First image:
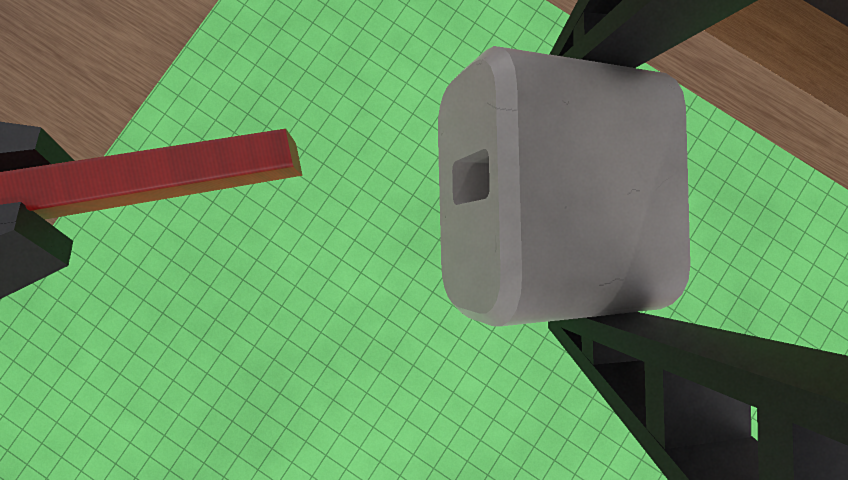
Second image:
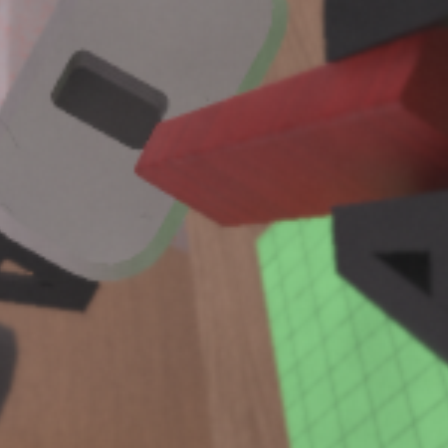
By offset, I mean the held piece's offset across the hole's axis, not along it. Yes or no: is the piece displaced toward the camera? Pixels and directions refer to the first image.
No
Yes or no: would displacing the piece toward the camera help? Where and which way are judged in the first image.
Yes
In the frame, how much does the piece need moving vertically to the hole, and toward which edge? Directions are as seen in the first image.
2.9 mm, toward the bottom edge
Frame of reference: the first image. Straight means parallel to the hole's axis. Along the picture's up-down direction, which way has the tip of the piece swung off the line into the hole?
Upward
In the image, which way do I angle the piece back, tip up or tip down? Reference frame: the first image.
Tip down
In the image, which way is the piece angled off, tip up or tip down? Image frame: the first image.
Tip up
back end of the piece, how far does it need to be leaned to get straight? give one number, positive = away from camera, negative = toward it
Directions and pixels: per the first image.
-11°
